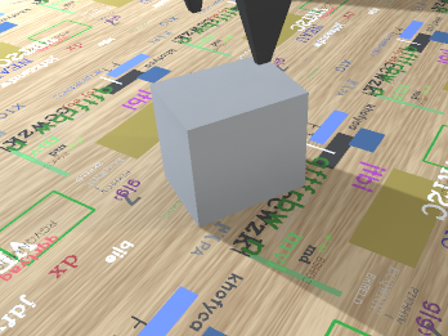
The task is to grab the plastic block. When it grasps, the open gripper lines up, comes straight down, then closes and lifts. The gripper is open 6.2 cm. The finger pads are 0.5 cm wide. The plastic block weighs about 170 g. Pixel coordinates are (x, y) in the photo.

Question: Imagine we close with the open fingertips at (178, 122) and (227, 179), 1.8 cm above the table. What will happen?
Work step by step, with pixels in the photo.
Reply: Way in: a finger hits the plastic block at (226, 109).
Answer: A finger hits the plastic block on the way in.
